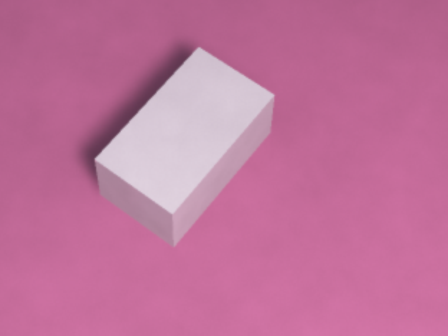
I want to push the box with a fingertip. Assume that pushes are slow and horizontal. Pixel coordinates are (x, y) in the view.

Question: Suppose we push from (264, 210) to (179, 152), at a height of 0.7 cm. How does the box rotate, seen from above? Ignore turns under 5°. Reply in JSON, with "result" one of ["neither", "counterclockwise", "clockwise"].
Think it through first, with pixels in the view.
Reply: In the view, it goes mostly left.
The center of mass is at (186, 145). Projected to the push's height, it's at (186, 157).
The push's line passes through the center of mass.
Pushing left, through the center of mass, slides it with almost no turn.
Answer: {"result": "neither"}
